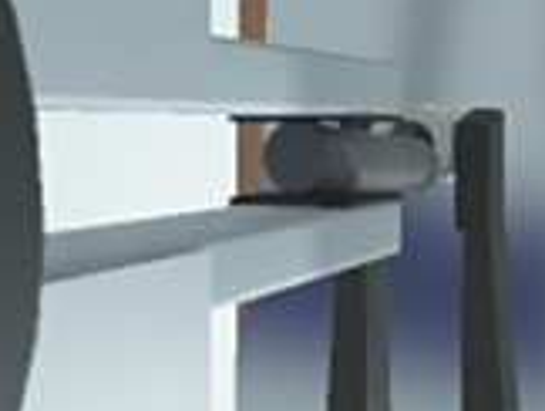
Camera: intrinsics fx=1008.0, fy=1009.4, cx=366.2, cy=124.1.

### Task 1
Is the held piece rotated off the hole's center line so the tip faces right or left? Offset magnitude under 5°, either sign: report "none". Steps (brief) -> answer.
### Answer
Tip at (414, 165)
50 mm back along its center line: (320, 158)
If it were straight, that would be at (338, 178)
The difference has a component of 18.1 px left
At about 6.01 px/mm, that's 18.1 / 6.01 = 3.0 mm
Its tail end leans asin(3.0 / 50) = 3° that way, so its tip points right
=> none
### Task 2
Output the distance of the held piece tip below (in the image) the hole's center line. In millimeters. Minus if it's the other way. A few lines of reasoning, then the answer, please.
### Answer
Tip at (414, 165), hole at (408, 146)
Gap along the axis ≈ 3.9 mm
Pushed straight in, it lands at (418, 164)
Its miss has a component of 17.6 px toward the bottom of the picture
Scale that way ≈ 4.8 px/mm
Offset = 17.6 / 4.8 = 3.7 mm
=> +3.7
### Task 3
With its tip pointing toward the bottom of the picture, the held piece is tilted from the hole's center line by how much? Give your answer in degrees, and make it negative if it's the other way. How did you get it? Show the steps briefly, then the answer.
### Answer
Tip at (414, 165)
50 mm back along its center line: (320, 158)
If it were straight, that would be at (338, 178)
The difference has a component of 20.2 px toward the top of the picture
At about 6.35 px/mm, that's 20.2 / 6.35 = 3.2 mm
Its tail end leans asin(3.2 / 50) = 4° that way, so its tip points toward the bottom of the picture
=> +4
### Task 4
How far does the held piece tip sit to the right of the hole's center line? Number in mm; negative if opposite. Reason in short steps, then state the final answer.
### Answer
Tip at (414, 165), hole at (408, 146)
Gap along the axis ≈ 3.9 mm
Pushed straight in, it lands at (418, 164)
Its miss has a component of 9.8 px right
Scale that way ≈ 4.66 px/mm
Offset = 9.8 / 4.66 = 2.1 mm
=> +2.1
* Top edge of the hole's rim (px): (408, 119)
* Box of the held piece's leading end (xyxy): [389, 139, 439, 191]
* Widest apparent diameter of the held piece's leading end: 52 px
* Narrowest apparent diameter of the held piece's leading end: 50 px
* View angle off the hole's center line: 14°
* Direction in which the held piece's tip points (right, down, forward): [0.34, 0.06, 0.94]
